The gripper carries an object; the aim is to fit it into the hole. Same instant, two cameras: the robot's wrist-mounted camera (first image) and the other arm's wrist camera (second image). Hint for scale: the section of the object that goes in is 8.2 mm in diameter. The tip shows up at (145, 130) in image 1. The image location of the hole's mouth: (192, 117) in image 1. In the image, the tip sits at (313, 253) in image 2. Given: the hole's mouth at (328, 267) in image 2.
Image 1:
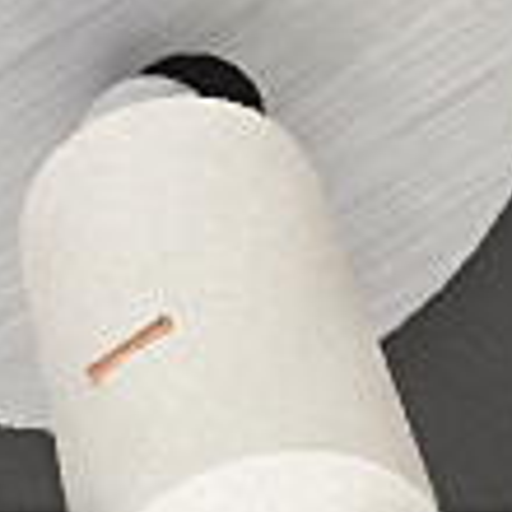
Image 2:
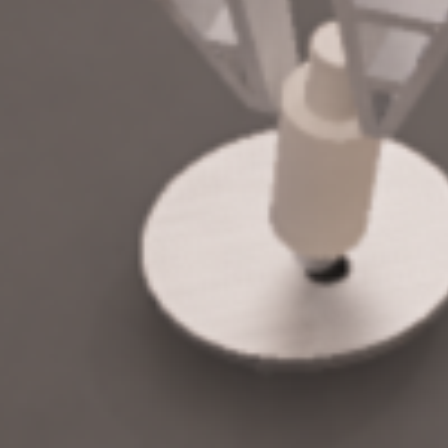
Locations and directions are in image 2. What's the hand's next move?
Tilt the object's rear end 7° left and 9° to the far side, pivoting on its tip. Shift the object 2 mm right and 2 mm to the near side. Then slide it straight in.
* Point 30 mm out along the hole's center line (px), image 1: (178, 384)
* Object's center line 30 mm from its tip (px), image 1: (230, 439)
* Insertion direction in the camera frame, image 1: [-0.01, -0.47, 0.88]
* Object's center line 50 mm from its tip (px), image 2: (340, 64)
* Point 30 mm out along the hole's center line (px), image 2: (320, 140)
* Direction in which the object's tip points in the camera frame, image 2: [-0.10, 0.75, 0.65]
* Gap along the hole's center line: 2 mm
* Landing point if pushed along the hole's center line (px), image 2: (314, 262)
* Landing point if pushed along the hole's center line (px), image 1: (146, 113)
